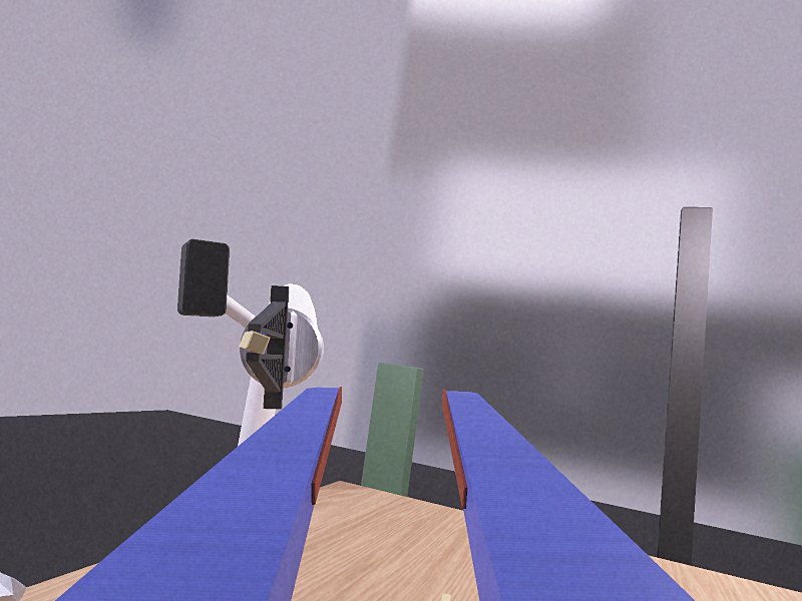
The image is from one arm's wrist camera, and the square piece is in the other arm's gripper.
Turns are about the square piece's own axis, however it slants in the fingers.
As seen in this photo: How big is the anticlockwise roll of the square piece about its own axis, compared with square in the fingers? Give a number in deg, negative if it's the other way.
-18
